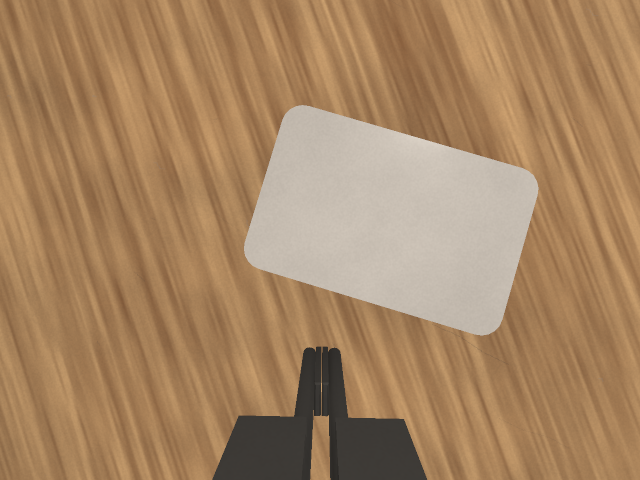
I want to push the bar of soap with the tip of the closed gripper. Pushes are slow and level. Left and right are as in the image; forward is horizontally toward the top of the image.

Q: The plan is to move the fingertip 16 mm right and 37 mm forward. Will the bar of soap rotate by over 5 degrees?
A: No.

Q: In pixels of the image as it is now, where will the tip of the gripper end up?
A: [367, 253]

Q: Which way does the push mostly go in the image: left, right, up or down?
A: up

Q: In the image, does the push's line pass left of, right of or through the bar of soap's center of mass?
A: Through it
